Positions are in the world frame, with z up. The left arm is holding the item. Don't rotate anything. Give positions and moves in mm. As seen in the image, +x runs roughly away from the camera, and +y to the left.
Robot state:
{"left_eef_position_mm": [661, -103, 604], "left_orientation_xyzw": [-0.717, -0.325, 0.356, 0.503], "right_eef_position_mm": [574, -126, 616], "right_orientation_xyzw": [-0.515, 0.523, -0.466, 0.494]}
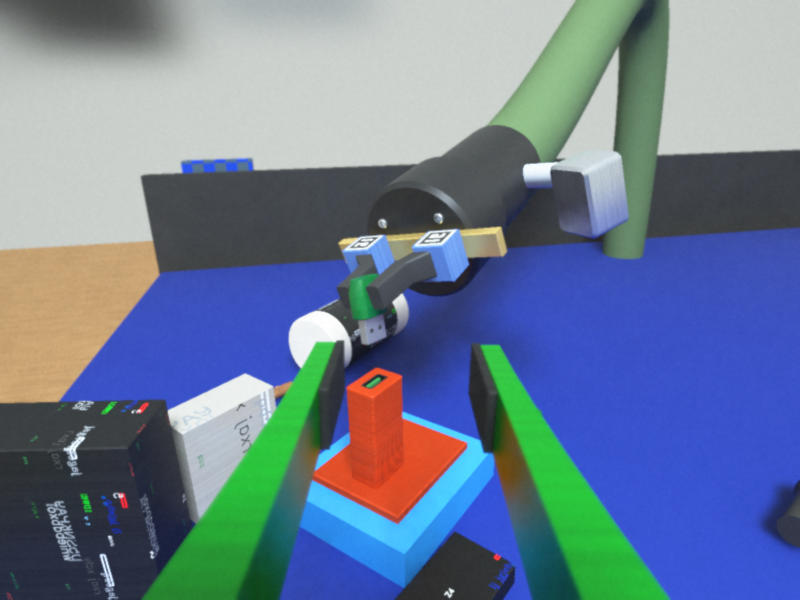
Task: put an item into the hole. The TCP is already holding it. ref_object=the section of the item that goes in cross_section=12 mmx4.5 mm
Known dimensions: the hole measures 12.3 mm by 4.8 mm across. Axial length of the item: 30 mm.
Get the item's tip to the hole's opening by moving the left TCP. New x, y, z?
[663, -102, 582]
